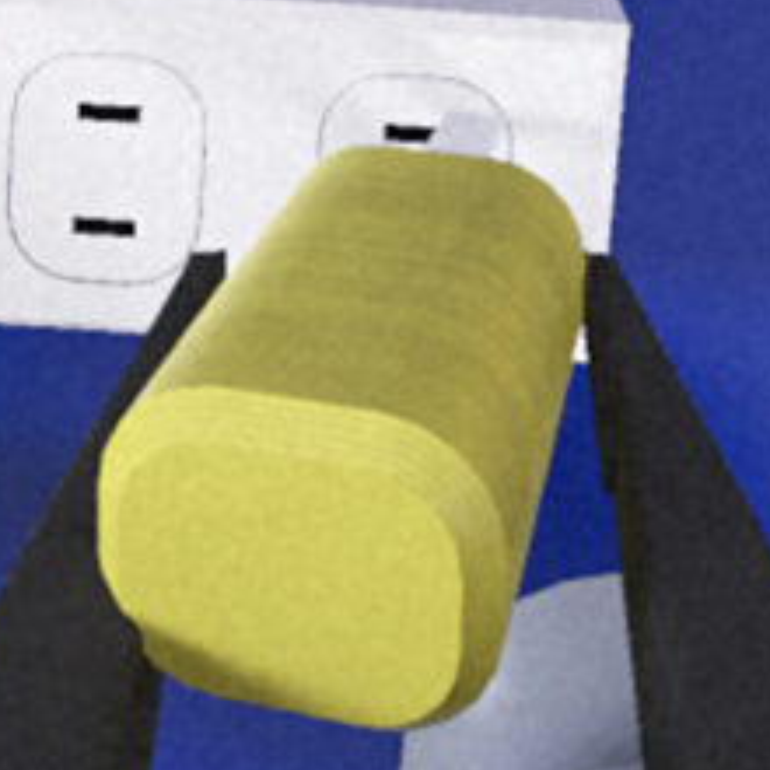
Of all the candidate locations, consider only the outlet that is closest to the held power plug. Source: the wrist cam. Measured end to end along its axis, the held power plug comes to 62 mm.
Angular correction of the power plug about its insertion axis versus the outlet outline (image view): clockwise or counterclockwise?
clockwise
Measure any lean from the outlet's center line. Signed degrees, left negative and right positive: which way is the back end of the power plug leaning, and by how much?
-14°
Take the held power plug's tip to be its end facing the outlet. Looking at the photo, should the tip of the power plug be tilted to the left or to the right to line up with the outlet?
To the left.
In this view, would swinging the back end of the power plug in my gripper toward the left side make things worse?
Yes
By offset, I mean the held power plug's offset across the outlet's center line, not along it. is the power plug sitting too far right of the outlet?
yes
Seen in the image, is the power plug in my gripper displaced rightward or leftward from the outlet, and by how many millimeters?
Rightward, 7 mm
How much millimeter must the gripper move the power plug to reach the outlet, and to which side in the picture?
7 mm to the left
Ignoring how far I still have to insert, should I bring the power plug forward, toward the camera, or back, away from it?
I should bring it back.
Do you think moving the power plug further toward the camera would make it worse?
Yes
